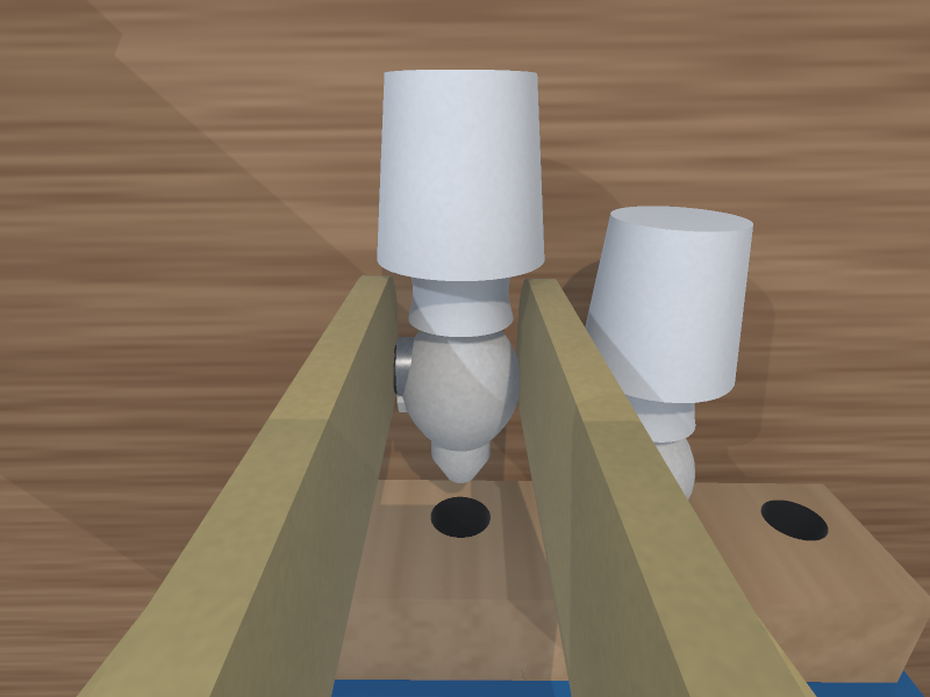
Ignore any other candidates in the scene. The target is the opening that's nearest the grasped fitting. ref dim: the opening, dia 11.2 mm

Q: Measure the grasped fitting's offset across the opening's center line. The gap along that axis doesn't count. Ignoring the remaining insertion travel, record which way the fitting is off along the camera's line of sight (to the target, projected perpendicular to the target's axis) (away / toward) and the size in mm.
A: Toward, 1.8 mm
